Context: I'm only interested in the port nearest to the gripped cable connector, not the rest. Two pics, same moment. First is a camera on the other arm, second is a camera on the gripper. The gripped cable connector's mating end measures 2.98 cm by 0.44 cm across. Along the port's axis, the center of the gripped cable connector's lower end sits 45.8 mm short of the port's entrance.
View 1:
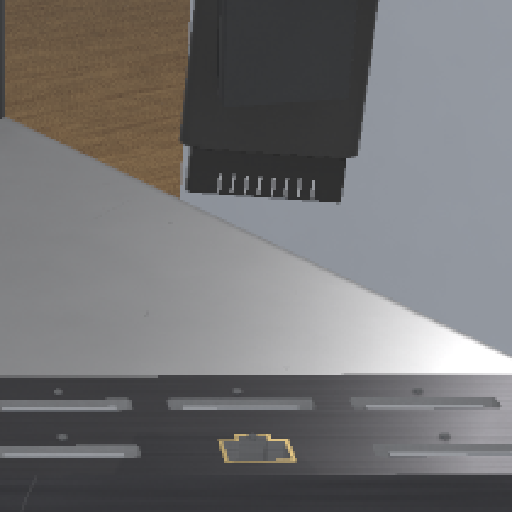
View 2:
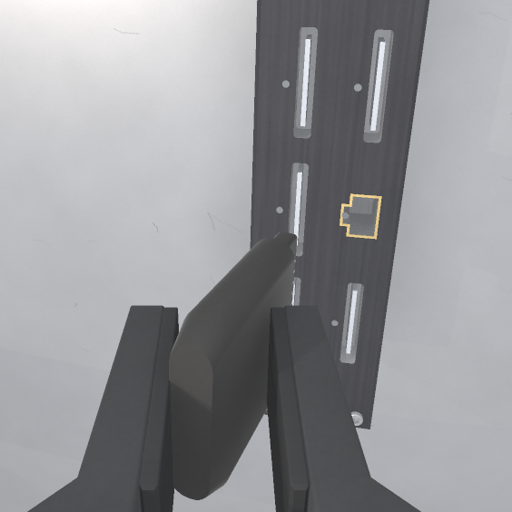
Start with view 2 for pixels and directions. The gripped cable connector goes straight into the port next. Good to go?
Not yet. Tilt the gripped cable connector's rear end 14 degrees right and 4 degrees away from the camera, pivoting on its tip. Shift the gripped cable connector 1.0 mm away from the camera. Then push it straight in.
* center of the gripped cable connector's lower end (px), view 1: [262, 196]
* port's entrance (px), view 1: [241, 403]
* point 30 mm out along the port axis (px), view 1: [251, 271]
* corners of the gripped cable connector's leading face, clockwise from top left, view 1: [183, 189], [336, 200], [342, 203], [187, 192]
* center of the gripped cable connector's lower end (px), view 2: [283, 294]
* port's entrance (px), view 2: [297, 211]
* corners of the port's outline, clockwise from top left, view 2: [291, 162], [308, 163], [302, 256], [286, 255]
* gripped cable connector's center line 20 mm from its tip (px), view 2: [251, 339]
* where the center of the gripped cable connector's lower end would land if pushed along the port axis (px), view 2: [297, 207]
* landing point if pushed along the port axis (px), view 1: [246, 403]
